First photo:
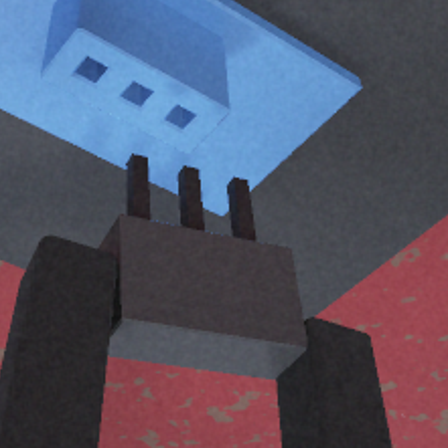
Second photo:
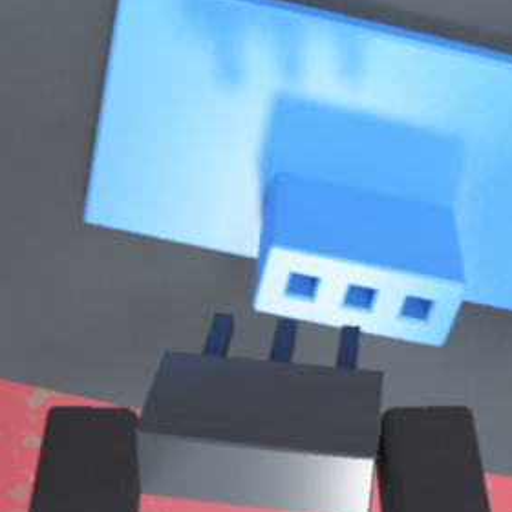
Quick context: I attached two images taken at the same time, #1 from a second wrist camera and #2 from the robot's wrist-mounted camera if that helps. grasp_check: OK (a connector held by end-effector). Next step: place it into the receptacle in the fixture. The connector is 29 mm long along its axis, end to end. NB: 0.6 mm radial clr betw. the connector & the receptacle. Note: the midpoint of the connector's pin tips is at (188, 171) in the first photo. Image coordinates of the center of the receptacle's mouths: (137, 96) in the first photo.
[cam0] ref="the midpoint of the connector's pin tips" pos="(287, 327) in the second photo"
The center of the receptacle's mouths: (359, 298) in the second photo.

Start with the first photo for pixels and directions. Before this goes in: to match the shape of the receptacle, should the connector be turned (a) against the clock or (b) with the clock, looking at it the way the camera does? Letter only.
b
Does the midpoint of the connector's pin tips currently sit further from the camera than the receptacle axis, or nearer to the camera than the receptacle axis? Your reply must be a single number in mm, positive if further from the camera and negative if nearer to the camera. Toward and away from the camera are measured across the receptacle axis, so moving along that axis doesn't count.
6.2
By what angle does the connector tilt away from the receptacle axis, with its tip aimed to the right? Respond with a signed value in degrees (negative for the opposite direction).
-2.8
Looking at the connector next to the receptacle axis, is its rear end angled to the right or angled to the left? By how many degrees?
right, 2.8 deg
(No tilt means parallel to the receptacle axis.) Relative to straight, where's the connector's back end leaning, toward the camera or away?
It's leaning away from the camera.
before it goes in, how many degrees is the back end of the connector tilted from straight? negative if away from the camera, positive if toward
-6.9°
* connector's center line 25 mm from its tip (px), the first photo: (201, 327)
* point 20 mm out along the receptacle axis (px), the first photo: (133, 192)
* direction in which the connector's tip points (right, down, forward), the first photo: [-0.07, -0.72, 0.69]
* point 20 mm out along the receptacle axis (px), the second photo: (362, 401)
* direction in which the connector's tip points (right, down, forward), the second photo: [0.15, -0.43, 0.89]
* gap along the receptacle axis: 9.8 mm
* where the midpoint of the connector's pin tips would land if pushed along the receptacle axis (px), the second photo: (290, 280)
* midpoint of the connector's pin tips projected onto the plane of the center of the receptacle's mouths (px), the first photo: (187, 127)
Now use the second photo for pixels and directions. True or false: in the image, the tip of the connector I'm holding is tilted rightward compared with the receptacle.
True
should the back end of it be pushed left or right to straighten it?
right
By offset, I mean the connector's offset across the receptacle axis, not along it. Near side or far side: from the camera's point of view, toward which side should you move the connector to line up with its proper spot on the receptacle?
Far side
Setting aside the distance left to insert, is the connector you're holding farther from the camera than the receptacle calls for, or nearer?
Nearer
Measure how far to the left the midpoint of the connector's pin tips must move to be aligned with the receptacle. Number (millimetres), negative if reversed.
-9.3
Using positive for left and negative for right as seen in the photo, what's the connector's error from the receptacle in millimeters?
+9.3 mm
